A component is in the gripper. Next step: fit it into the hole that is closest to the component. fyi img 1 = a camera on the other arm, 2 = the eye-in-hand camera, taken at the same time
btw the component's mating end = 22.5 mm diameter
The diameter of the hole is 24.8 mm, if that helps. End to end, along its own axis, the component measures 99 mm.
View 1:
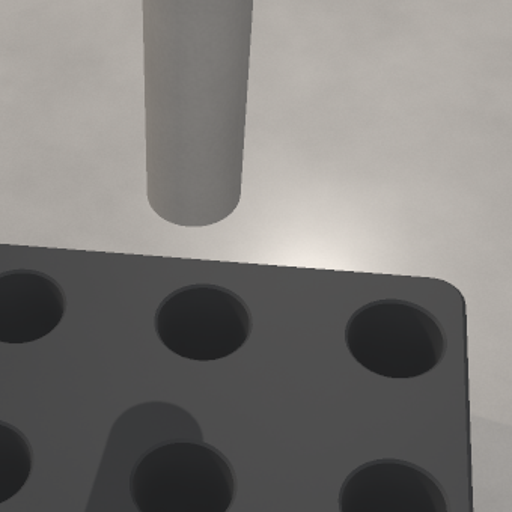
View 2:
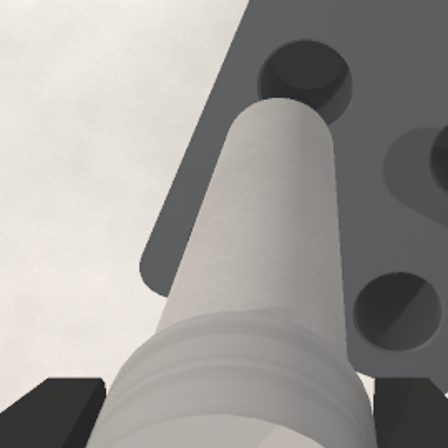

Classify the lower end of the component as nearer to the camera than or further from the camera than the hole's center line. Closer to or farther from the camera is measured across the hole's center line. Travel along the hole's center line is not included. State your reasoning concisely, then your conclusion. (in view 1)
View 1: tip at (193, 195), hole at (203, 321)
View 2: tip at (279, 148), hole at (306, 87)
Let g be the gap along the axis, d the offset away from view 1's camera, and s the offset to the right in view 1
s ≈ -3.3 mm
In view 1 it looks 30.4 mm out along the axis: 0.62 g + 0.79 d + 0.01 s = 30.4
In view 2 it looks -5.0 mm across the axis (right is positive): -0.96 d + 0.28 s = -5.0
Solving: g = 43.7 mm, d = 4.2 mm
Final answer: further
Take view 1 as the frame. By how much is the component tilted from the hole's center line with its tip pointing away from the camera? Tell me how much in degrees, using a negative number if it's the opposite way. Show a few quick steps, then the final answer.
If it were straight, the component would be seen about 44° from end-on
It's seen about 44° from end-on
Its rear end leans 44 - 44 = 0°
Final answer: 0
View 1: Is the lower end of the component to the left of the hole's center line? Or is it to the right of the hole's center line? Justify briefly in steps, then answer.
Tip at (193, 195), hole at (203, 321)
Gap along the axis ≈ 44.0 mm
Pushed straight in, it lands at (191, 308)
Its miss has a component of 12.3 px to the left
Scale that way ≈ 3.73 px/mm
Offset = 12.3 / 3.73 = 3.3 mm
Final answer: left
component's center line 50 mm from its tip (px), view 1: (197, 27)
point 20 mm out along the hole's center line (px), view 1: (204, 273)
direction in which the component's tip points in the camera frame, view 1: [0.06, 0.59, 0.81]
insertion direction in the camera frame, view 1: [0.06, 0.59, 0.81]
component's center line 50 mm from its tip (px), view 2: (263, 264)
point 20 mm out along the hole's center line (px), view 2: (305, 108)
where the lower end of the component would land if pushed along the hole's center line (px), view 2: (287, 93)
